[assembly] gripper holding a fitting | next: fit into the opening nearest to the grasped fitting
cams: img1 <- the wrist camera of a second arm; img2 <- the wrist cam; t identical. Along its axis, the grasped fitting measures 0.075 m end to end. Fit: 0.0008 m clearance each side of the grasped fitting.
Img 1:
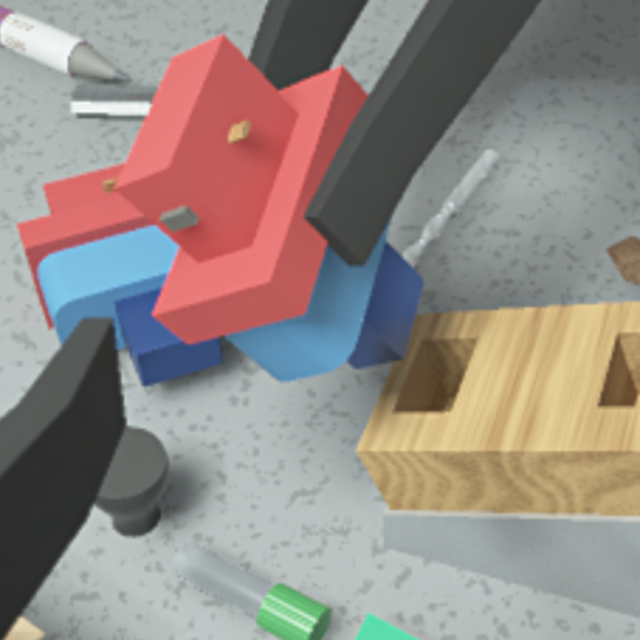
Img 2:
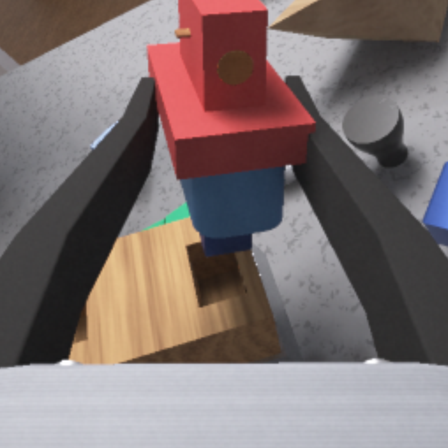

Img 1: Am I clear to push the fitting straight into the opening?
No. Swing the fitting's tail end 15° to the right, pivoting on its tip. Move the fitting 4 mm to the right and 3 mm nearer to the camera. Then guide it straight in.

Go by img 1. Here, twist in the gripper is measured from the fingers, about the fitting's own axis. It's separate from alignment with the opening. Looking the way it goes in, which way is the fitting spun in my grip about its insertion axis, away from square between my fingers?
Counterclockwise

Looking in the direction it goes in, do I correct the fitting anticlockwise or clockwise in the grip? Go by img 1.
clockwise

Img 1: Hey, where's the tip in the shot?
(391, 325)

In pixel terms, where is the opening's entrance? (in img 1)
(436, 374)

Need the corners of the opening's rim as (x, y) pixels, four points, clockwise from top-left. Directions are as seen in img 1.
(422, 340), (478, 337), (451, 412), (392, 413)

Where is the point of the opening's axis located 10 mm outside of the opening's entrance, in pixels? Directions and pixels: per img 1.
(421, 345)

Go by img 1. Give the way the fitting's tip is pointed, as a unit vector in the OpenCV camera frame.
[0.57, 0.54, 0.61]

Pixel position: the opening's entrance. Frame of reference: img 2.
(214, 268)

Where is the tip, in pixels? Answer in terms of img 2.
(220, 229)

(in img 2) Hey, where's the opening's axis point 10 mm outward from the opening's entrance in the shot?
(209, 249)

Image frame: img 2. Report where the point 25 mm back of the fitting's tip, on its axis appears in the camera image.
(219, 160)

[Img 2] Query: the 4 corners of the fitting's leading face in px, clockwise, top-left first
(192, 211), (232, 205), (250, 250), (206, 257)

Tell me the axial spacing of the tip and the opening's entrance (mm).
17

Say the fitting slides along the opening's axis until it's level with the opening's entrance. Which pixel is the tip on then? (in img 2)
(229, 262)

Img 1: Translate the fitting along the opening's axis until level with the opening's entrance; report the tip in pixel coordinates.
(416, 376)

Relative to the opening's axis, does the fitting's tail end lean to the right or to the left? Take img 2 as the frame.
right
